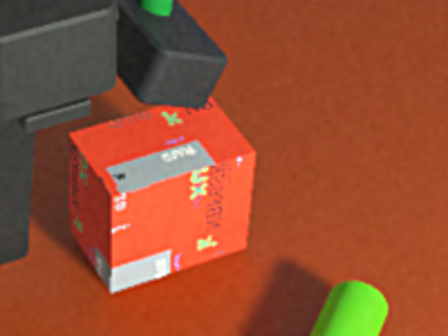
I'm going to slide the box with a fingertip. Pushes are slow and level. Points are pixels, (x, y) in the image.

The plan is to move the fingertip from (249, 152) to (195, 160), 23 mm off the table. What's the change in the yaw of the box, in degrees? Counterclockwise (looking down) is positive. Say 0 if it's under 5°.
11

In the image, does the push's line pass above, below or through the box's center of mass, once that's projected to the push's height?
Above it

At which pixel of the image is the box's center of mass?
(159, 192)
